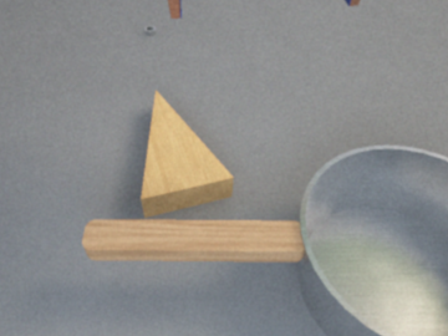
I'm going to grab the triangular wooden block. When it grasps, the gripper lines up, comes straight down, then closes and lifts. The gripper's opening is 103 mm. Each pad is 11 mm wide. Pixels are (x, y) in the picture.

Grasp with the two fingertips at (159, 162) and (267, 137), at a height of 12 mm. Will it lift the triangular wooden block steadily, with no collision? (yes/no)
no
